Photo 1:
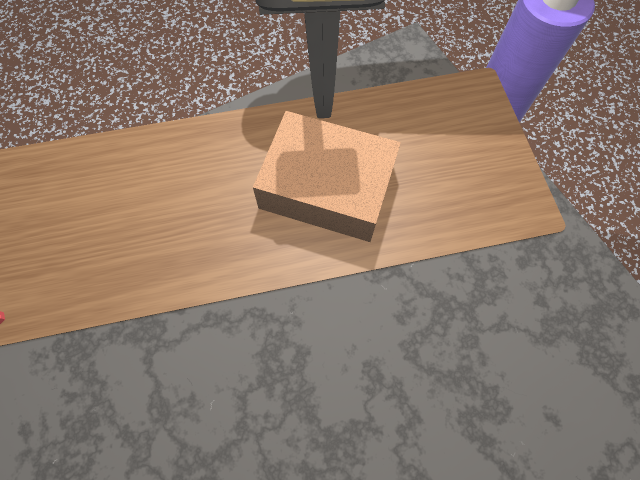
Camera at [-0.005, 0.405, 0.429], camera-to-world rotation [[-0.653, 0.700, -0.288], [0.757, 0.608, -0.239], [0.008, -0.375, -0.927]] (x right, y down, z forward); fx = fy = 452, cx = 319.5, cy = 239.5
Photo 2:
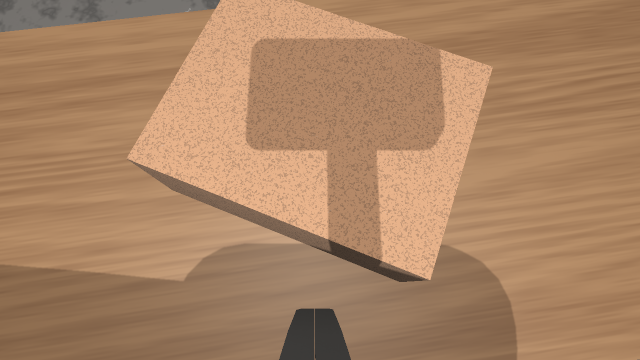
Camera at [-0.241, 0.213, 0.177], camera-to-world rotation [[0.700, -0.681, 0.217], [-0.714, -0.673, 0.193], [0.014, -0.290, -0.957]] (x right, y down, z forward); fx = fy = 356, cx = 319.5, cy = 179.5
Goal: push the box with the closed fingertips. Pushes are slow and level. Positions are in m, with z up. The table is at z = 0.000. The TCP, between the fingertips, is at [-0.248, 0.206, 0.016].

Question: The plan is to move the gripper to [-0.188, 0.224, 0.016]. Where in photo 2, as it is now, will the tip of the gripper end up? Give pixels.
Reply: [375, 186]

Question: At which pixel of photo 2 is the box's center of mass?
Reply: [318, 134]

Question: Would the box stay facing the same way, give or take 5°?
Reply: No.

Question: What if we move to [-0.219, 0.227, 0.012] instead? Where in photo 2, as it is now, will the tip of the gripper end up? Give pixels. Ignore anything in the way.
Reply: [325, 230]

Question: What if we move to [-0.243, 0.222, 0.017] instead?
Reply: [296, 275]

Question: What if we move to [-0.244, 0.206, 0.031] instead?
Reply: [321, 307]
